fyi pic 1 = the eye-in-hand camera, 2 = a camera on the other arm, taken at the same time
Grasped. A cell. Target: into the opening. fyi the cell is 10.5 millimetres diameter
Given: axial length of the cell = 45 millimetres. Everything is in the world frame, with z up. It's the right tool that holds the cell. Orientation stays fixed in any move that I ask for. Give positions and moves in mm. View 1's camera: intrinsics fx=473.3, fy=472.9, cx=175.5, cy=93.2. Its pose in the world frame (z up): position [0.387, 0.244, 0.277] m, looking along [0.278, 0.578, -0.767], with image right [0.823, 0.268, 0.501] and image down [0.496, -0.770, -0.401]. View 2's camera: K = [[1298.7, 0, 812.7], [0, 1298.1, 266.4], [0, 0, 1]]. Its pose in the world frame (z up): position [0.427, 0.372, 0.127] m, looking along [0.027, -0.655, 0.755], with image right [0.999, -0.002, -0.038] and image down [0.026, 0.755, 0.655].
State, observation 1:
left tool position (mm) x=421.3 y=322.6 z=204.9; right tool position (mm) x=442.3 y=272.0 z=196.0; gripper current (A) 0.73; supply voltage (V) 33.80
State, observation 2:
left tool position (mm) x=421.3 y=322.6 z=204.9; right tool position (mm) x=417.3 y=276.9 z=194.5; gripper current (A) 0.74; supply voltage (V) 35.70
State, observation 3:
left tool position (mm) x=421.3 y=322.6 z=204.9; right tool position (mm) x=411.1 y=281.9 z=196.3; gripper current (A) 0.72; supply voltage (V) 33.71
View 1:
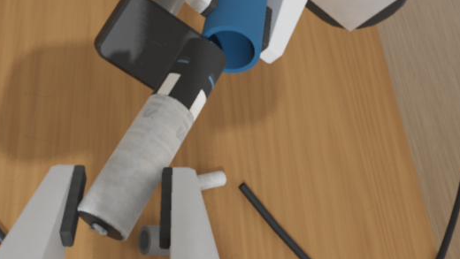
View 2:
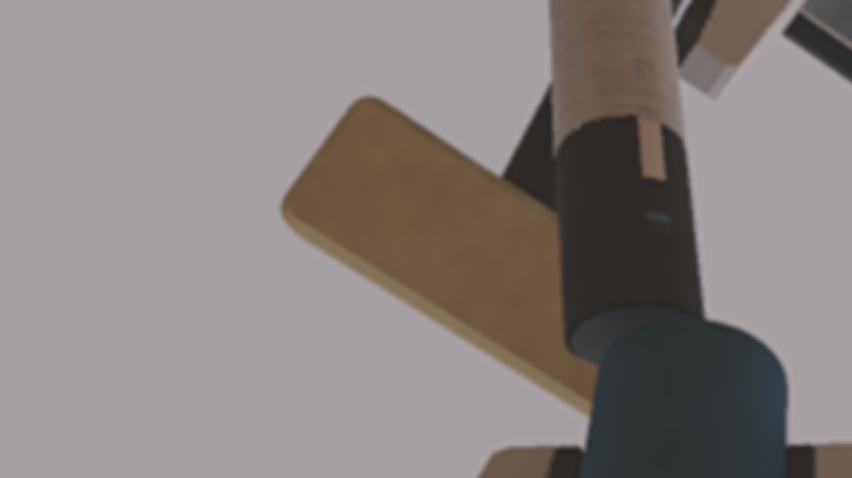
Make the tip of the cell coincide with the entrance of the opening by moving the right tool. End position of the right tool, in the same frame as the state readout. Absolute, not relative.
x=415.3 y=284.4 z=198.6
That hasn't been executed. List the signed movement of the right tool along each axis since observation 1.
x=-31.2 y=9.9 z=0.3
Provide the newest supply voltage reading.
33.71 V
